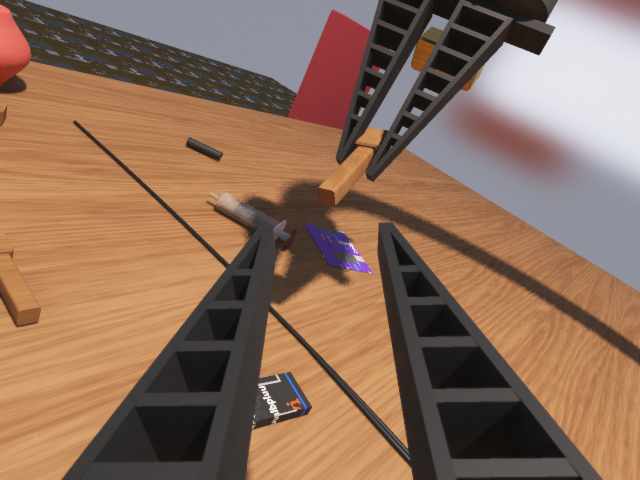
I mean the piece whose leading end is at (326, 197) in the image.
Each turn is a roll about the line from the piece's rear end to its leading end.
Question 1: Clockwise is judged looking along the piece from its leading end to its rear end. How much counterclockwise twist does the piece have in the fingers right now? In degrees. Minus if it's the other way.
17.4
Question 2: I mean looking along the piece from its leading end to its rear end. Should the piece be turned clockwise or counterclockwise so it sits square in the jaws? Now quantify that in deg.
clockwise, 17.4°
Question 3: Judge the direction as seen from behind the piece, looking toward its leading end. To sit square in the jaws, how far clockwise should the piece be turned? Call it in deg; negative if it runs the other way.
-17.4
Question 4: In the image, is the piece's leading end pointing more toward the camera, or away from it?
toward
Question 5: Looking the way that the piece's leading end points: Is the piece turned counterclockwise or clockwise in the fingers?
clockwise
